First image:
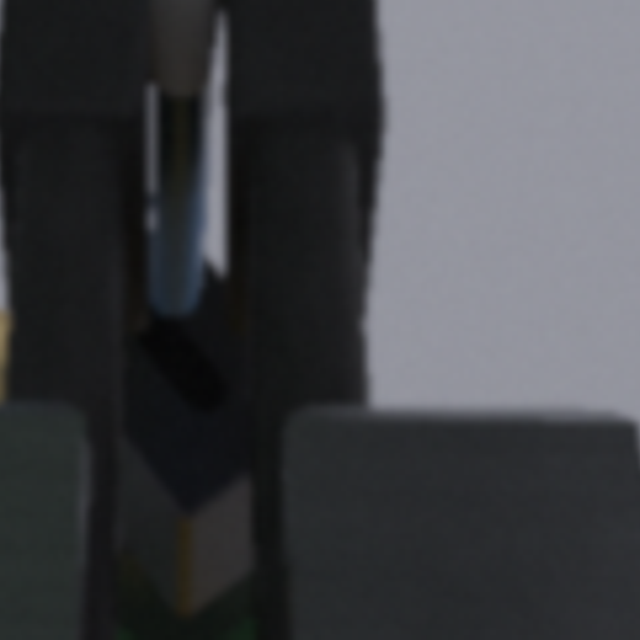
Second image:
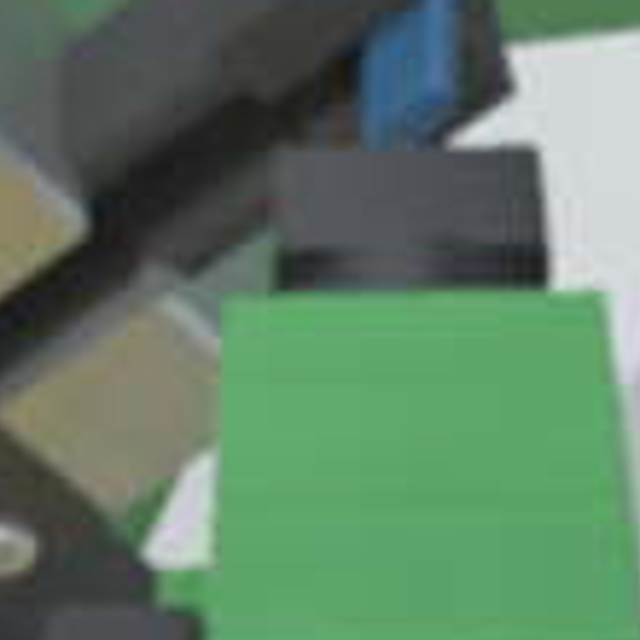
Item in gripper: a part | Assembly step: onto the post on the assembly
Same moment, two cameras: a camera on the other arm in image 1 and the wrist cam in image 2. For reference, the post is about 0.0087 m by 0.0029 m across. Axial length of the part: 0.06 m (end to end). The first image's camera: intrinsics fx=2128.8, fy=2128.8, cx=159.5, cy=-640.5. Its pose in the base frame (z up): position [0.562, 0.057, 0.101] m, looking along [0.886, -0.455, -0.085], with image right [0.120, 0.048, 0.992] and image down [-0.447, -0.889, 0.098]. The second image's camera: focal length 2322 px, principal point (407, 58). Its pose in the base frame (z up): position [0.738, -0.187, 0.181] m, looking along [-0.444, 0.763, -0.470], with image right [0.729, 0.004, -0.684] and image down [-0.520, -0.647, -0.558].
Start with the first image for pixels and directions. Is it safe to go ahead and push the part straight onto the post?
Not yet. Twist the part 44 degrees counterclockwise, as seen from its tail end. Then guide it straight on.
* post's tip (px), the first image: (180, 257)
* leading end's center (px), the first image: (178, 356)
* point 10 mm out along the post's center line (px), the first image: (177, 357)
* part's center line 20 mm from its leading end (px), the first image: (174, 531)
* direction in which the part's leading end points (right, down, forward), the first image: [0.01, -0.86, -0.51]
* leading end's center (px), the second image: (409, 212)
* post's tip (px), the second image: (410, 125)
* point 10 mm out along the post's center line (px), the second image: (410, 214)
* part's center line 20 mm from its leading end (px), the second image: (416, 412)
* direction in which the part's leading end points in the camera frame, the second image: [-0.02, -0.59, 0.80]
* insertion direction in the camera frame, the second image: [0.00, -0.61, 0.79]
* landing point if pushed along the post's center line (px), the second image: (409, 125)
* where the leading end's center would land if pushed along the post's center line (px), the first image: (181, 258)
